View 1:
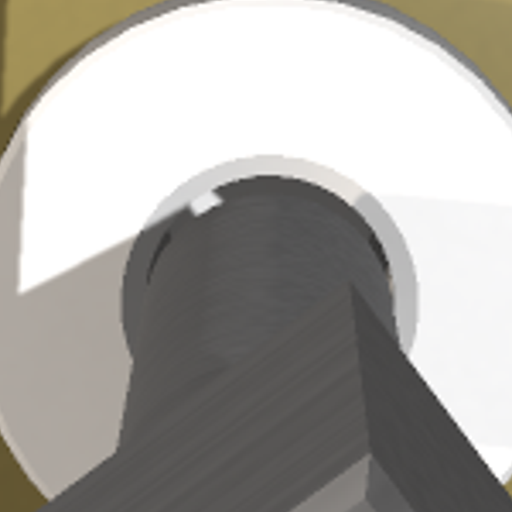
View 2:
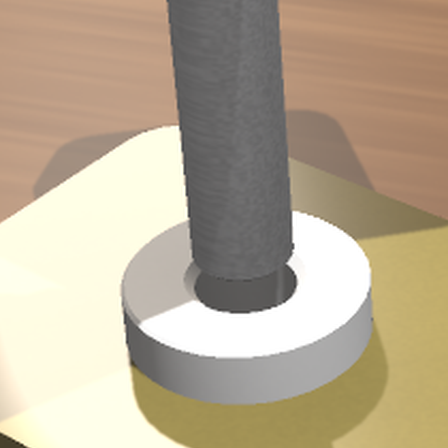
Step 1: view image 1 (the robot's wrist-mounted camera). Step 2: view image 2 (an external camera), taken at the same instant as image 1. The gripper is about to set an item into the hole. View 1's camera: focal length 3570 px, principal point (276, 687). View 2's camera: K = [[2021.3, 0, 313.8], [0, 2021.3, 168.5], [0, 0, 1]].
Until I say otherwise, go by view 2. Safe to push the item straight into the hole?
Yes. It's lined up and straight, so slide it straight in.
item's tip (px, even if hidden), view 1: (268, 317)
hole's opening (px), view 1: (269, 304)
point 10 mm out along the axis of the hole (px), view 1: (269, 352)
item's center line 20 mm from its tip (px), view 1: (268, 423)
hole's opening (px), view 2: (245, 276)
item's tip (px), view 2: (243, 253)
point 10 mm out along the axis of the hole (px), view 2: (238, 193)
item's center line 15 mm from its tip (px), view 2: (232, 125)
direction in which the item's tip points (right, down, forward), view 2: [0.05, 0.84, 0.55]
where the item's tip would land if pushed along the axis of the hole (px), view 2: (245, 275)
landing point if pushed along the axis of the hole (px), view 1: (268, 305)
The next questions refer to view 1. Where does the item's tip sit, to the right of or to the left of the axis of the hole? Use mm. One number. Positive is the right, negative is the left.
0
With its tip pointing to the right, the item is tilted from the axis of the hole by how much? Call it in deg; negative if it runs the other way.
-0.1
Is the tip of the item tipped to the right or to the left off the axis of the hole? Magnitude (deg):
0.1° left
